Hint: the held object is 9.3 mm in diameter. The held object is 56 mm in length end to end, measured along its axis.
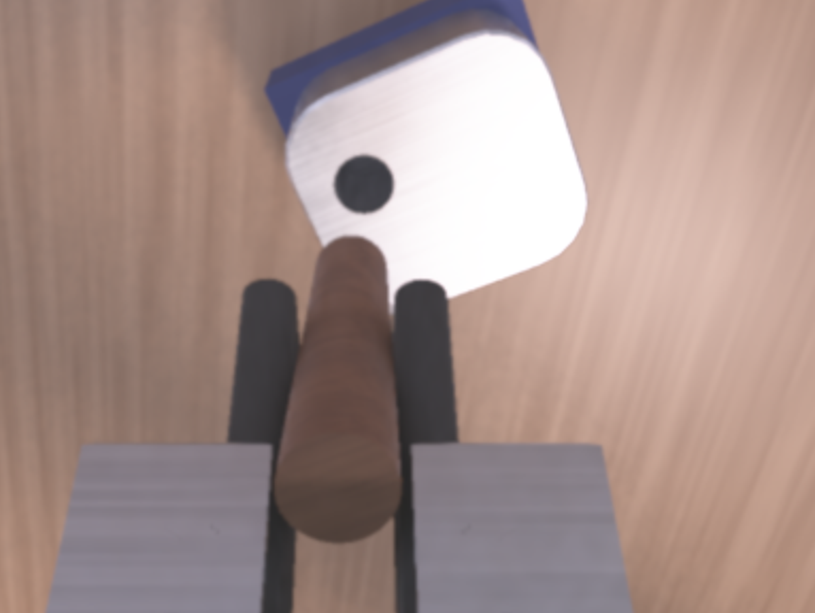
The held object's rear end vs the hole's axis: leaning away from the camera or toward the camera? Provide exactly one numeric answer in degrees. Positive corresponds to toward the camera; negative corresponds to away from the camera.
6

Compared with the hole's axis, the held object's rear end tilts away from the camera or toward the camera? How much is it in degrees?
toward, 6°

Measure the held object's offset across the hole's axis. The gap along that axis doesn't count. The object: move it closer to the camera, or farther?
Farther

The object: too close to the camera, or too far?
Too close

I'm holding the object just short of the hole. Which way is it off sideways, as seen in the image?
Left.
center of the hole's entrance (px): (364, 184)
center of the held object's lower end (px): (351, 270)
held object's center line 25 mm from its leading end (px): (347, 339)
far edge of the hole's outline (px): (363, 214)
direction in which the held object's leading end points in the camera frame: [0.01, -0.41, 0.91]
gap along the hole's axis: 39.7 mm
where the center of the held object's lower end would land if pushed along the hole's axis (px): (353, 176)
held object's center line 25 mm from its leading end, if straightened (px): (349, 363)
